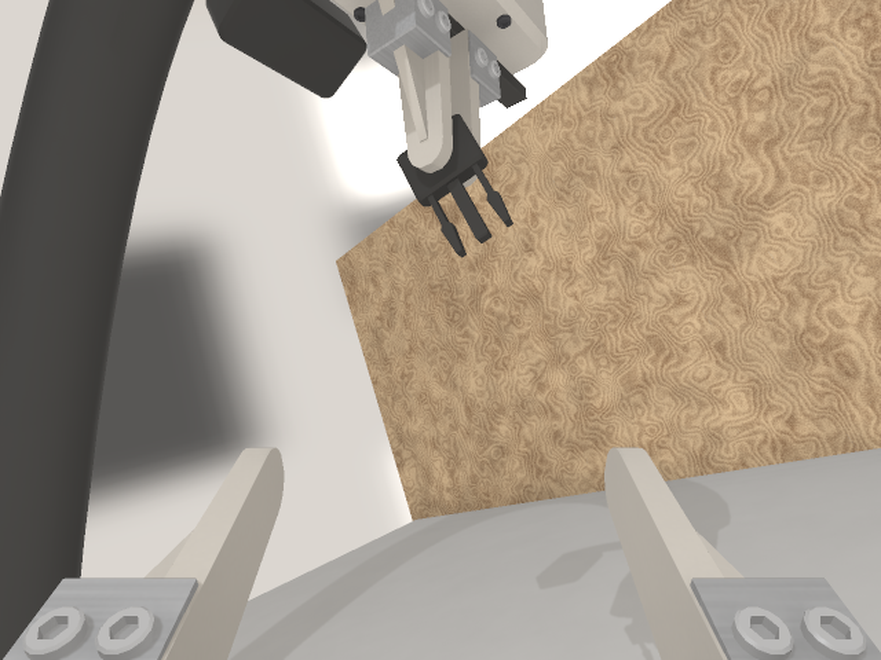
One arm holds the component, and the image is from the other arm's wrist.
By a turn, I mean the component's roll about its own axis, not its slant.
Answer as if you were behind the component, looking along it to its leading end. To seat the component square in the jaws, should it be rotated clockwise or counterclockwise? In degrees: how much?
Clockwise, 14°

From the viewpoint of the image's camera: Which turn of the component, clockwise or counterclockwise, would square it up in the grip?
Counterclockwise

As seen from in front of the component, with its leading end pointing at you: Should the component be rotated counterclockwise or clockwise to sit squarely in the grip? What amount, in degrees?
Counterclockwise, 14°
